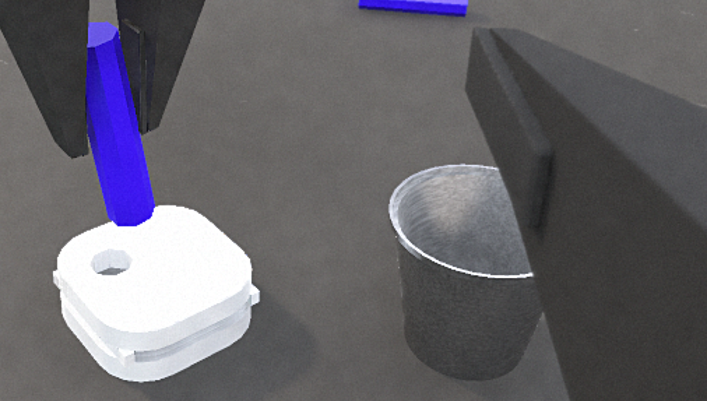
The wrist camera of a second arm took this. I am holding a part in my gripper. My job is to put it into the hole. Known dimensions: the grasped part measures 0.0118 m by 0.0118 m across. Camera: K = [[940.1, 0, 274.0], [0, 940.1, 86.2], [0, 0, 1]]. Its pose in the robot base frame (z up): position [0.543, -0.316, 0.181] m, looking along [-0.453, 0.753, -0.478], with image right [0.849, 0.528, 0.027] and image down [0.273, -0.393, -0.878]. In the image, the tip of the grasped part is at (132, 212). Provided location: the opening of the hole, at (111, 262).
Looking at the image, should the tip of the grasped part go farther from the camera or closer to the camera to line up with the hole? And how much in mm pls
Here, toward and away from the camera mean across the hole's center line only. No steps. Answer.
15.4 mm farther
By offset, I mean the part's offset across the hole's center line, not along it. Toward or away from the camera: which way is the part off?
Toward the camera
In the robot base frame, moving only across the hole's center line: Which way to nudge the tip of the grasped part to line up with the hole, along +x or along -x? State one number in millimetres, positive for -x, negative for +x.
15.3
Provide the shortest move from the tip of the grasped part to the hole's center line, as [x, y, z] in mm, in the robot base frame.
[-15.3, 7.0, 0.0]
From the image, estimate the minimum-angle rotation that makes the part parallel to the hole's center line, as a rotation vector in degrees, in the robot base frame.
[-7, 3, 0]
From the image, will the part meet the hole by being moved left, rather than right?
Yes
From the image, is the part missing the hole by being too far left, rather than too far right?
No
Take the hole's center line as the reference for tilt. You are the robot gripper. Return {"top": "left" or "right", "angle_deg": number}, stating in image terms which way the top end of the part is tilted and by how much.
{"top": "left", "angle_deg": 8}
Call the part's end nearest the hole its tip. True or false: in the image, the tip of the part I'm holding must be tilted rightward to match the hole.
False
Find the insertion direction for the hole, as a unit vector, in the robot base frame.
[0.00, 0.00, -1.00]
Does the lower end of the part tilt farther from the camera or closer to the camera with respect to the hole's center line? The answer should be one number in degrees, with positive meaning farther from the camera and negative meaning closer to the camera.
3
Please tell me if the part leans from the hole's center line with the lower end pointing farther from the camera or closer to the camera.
Farther
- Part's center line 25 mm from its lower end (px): (114, 137)
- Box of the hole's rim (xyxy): [89, 248, 132, 275]
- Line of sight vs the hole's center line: 51°
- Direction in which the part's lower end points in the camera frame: [0.09, 0.83, 0.54]
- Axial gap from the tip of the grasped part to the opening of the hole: 28.7 mm
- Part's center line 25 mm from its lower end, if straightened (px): (127, 132)
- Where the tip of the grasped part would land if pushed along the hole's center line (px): (136, 294)
